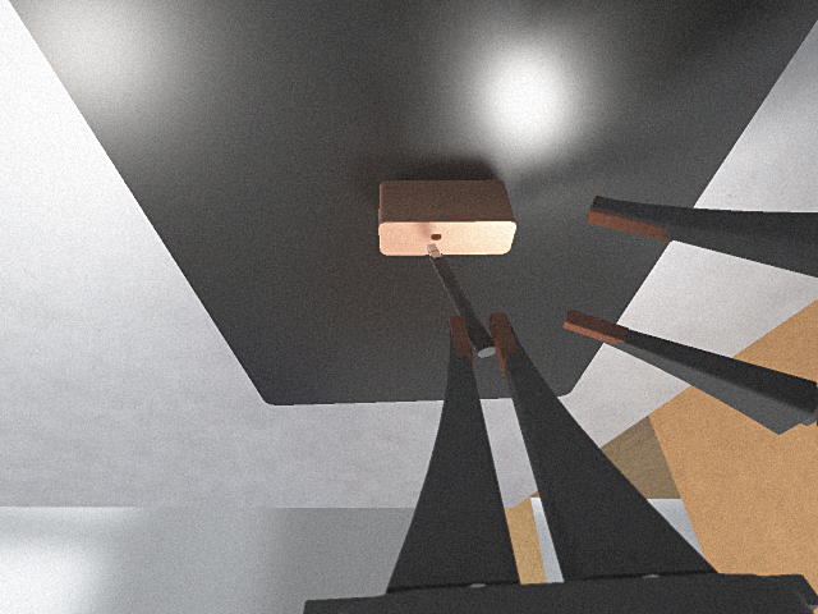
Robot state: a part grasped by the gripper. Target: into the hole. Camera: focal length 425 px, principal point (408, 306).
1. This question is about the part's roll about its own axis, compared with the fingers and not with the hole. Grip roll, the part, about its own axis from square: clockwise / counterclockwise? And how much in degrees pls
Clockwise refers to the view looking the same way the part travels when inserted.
Hard to tell from this view: probably between 29° clockwise and 14° counterclockwise. A closer look or another angle would help.

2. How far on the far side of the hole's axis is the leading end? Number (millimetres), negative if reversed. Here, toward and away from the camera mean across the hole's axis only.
1.8

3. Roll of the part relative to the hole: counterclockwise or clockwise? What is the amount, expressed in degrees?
Unclear from this view: probably between 18° clockwise and 25° counterclockwise. I'd look again from closer, or from another side.

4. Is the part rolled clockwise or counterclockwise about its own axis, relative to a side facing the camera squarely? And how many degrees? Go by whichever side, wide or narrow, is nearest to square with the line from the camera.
Hard to tell from this view: somewhere between 45° clockwise and 3° clockwise. I'd look again from closer, or from another side.

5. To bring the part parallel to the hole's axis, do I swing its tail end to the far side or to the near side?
Far side

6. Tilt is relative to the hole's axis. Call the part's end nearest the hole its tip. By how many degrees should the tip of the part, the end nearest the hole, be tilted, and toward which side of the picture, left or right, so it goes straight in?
15° to the right

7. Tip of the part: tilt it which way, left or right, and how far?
15° to the right
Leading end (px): (430, 246)
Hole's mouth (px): (436, 237)
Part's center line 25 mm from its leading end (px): (446, 276)
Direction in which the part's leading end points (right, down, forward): [-0.28, -0.68, 0.68]
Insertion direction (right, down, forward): [-0.03, -0.79, 0.61]
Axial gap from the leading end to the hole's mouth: 4.9 mm
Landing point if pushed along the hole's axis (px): (430, 240)
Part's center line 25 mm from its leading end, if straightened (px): (433, 282)
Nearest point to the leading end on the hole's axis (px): (436, 243)
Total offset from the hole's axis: 3.8 mm
